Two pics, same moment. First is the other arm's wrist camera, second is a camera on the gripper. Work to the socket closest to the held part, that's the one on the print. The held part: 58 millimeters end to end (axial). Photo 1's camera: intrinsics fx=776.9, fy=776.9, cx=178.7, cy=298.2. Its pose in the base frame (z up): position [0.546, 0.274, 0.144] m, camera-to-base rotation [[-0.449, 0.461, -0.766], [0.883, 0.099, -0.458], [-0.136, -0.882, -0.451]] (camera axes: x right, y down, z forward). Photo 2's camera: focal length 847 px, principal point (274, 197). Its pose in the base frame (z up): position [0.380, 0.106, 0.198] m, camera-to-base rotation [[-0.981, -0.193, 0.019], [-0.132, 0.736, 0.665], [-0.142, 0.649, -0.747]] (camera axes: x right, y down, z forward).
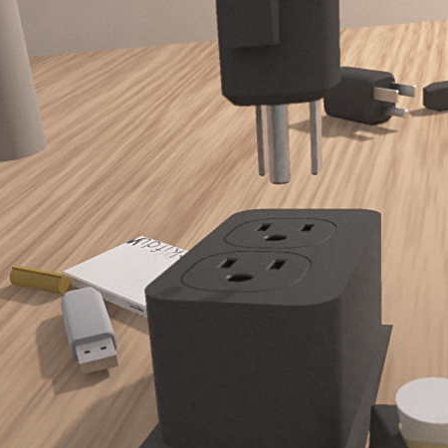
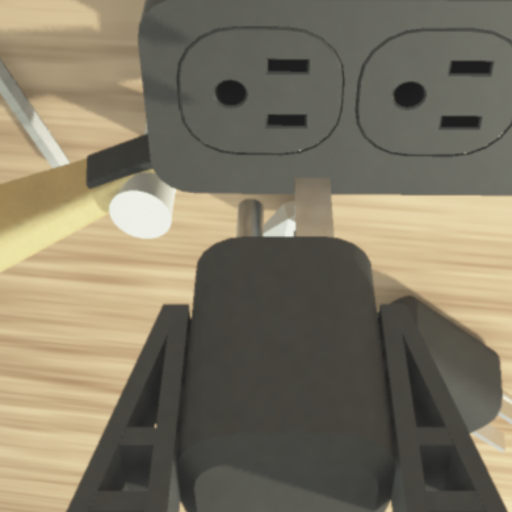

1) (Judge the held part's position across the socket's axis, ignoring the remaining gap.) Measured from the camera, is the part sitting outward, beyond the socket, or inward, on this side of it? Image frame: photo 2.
Outward

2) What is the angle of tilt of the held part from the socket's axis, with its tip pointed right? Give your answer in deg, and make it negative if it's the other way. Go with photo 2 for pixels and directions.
0

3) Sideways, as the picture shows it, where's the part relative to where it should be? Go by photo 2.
Too far right

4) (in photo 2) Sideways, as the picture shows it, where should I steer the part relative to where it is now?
Further left

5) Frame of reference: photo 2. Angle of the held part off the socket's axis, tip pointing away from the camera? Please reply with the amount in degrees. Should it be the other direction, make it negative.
0
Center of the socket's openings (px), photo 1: (246, 269)
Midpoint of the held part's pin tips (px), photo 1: (286, 177)
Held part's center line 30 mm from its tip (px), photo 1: (280, 43)
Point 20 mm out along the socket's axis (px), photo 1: (241, 189)
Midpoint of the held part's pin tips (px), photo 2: (282, 206)
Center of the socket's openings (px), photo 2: (260, 94)
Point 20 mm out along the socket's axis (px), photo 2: (259, 158)
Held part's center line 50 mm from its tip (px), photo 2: (285, 447)
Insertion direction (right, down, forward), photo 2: [0.00, -0.66, 0.75]
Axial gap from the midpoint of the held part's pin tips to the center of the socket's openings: 22 mm
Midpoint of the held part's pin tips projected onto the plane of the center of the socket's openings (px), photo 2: (282, 135)
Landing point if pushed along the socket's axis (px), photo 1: (289, 265)
